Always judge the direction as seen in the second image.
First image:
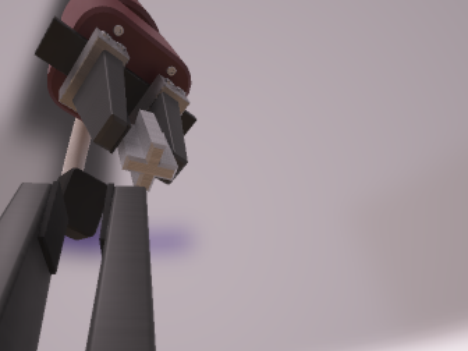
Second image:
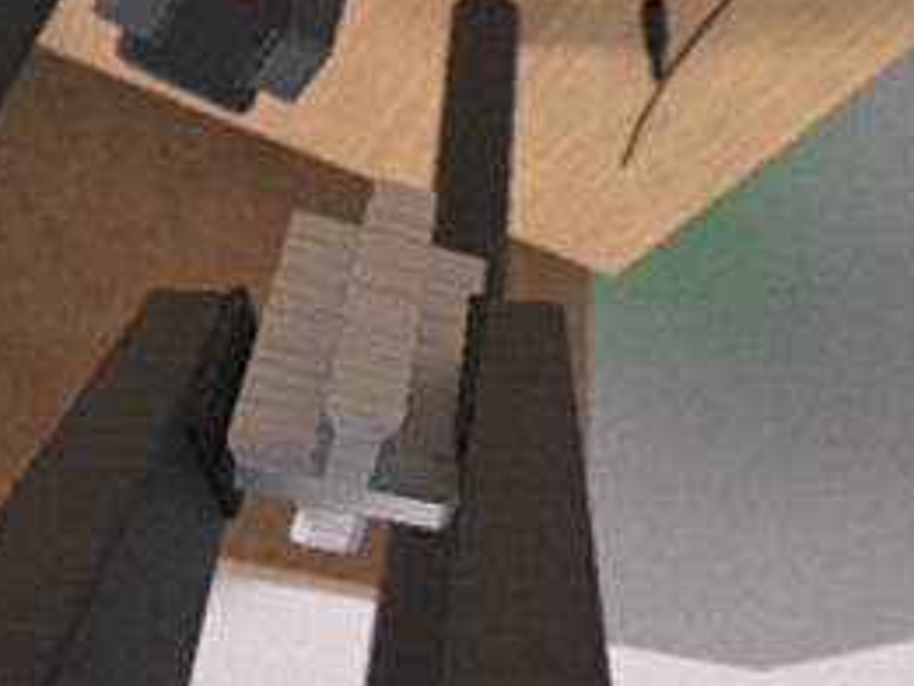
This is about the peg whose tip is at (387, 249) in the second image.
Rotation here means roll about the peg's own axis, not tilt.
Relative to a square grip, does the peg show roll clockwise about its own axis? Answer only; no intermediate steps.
Yes
